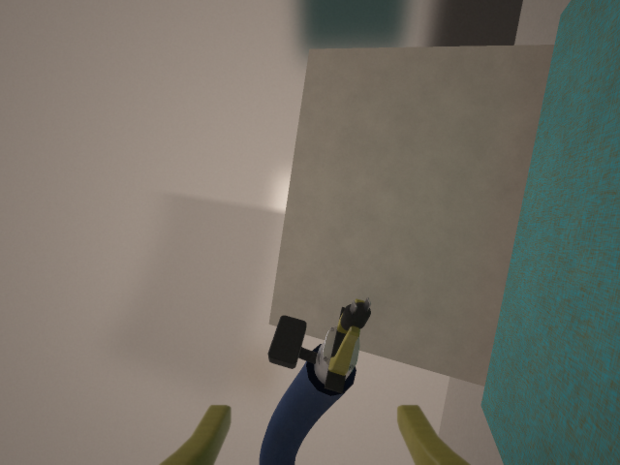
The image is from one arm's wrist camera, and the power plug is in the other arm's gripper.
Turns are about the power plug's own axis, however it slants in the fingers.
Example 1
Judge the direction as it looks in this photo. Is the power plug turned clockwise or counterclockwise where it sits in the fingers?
counterclockwise
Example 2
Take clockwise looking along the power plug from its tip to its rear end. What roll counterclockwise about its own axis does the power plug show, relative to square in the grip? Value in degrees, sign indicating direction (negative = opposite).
30
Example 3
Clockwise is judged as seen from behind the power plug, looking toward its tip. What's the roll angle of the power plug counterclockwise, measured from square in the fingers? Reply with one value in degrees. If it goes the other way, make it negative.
-30
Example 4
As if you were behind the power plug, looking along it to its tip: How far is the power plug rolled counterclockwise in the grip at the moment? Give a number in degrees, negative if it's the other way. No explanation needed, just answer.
-30
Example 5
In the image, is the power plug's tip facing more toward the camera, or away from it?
toward
